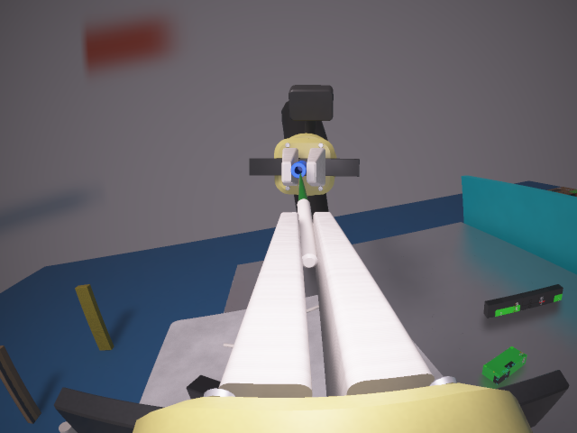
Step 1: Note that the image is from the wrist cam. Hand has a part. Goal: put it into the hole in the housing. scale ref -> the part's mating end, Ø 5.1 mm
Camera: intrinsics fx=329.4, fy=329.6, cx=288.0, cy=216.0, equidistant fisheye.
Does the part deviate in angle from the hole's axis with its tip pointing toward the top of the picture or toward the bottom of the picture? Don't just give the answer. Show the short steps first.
Tip at (300, 173)
50 mm back along its center line: (304, 211)
If it were straight, that would be at (294, 181)
The difference has a component of 30.1 px toward the bottom of the picture
At about 2.24 px/mm, that's 30.1 / 2.24 = 13.4 mm
Its tail end leans asin(13.4 / 50) = 16° that way, so its tip points toward the top of the picture
So: Up

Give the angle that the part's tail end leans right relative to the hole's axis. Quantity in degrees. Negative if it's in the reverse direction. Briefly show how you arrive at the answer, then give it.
Tip at (300, 173)
50 mm back along its center line: (304, 211)
If it were straight, that would be at (294, 181)
The difference has a component of 9.8 px right
At about 2.25 px/mm, that's 9.8 / 2.25 = 4.4 mm
Its tail end leans asin(4.4 / 50) = 5° that way, so its tip points left
So: 5
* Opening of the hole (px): (298, 170)
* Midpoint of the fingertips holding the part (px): (305, 227)
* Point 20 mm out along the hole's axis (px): (296, 172)

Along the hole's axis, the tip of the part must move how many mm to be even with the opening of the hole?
Unclear from nearly end-on: probably 26 to 51 mm. A look from the side would settle it.
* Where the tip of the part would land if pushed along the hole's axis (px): (303, 169)
